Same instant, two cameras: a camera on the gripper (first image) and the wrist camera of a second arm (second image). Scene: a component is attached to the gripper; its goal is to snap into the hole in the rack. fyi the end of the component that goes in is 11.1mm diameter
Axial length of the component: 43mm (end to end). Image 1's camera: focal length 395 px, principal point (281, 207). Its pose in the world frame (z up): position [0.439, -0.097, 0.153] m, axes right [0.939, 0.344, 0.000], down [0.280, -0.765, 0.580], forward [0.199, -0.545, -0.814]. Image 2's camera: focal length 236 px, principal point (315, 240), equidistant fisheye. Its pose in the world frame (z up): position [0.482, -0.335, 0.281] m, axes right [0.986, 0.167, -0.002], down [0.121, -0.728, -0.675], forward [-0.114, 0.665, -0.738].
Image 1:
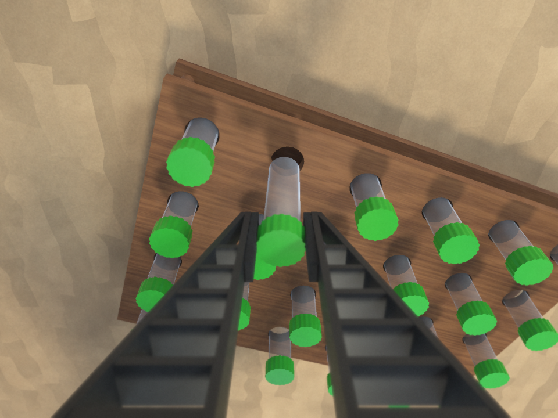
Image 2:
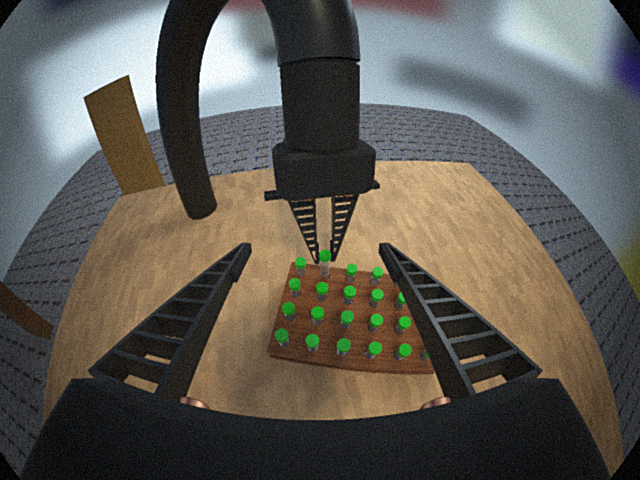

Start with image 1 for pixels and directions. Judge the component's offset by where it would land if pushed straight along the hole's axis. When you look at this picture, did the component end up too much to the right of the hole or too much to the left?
left

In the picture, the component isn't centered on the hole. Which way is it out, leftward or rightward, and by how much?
Leftward, 1.2 mm
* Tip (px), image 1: (284, 169)
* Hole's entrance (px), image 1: (287, 161)
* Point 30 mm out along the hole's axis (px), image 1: (288, 208)
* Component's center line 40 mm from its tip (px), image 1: (281, 242)
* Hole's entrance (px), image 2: (325, 275)
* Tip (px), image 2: (324, 274)
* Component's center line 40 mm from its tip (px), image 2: (324, 255)
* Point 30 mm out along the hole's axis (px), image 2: (326, 261)
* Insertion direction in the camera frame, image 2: [0.00, 0.67, 0.74]
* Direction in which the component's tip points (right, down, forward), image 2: [0.03, 0.66, 0.75]
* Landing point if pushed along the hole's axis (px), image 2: (324, 276)
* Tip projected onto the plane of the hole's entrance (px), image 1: (284, 163)

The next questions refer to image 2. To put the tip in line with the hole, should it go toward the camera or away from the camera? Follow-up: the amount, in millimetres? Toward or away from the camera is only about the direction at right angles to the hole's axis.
Away, 0.8 mm

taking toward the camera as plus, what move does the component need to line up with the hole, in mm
-0.8 mm

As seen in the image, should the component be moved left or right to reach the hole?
Right
